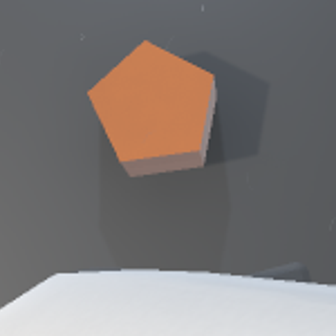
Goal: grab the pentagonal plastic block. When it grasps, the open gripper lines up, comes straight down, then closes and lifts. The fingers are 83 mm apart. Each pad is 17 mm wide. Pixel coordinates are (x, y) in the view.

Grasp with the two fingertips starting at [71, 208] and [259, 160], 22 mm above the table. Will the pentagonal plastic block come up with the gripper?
No.
